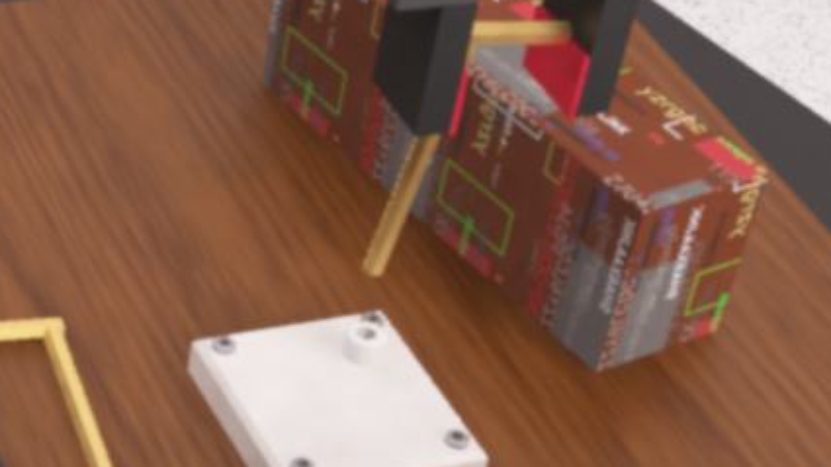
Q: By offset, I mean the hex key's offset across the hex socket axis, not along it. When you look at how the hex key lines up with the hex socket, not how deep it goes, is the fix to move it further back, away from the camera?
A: Yes
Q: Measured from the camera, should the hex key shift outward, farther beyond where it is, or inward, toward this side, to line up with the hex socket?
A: Outward
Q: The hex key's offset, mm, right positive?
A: -1.7 mm
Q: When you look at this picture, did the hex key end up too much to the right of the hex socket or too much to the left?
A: left
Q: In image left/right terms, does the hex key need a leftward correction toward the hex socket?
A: No
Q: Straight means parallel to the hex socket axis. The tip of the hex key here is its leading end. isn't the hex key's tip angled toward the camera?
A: no
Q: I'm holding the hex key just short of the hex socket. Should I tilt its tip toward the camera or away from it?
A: Toward the camera.
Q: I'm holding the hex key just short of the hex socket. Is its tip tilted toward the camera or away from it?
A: Away from the camera.
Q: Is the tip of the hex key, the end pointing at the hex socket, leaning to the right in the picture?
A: No
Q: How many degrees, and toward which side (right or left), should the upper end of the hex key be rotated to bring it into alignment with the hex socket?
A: 8.7° to the left
